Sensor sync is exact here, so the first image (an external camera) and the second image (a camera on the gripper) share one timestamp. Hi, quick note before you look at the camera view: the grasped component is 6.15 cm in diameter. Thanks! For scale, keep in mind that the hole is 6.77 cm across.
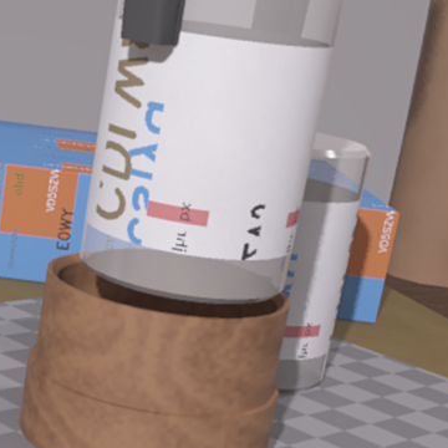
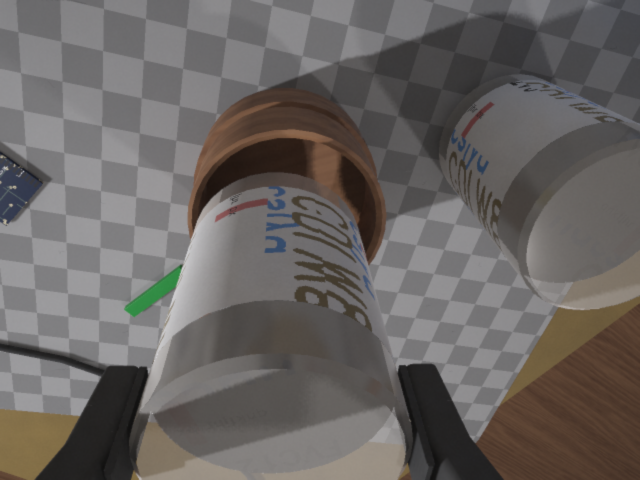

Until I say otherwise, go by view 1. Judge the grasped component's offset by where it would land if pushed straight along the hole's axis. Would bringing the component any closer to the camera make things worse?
Yes

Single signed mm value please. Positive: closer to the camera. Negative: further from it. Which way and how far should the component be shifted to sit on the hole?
-6.4

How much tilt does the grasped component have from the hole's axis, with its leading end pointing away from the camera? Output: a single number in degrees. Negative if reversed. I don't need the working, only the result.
+1

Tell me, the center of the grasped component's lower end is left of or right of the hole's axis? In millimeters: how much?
3.3 mm right

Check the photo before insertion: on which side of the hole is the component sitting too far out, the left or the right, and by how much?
The right, 3.3 mm
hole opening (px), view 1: (167, 282)
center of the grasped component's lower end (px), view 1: (180, 274)
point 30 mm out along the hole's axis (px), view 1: (184, 186)
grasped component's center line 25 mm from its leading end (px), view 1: (194, 192)
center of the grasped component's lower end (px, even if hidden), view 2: (277, 246)
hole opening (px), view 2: (288, 226)
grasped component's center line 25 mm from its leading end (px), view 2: (277, 286)
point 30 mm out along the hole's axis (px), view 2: (290, 270)
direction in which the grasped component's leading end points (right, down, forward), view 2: [-0.07, -0.52, 0.85]
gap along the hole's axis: 4.8 mm
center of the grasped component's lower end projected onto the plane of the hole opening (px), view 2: (277, 239)
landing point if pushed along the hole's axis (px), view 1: (177, 289)

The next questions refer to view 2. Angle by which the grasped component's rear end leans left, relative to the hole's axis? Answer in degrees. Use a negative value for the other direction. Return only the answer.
+1
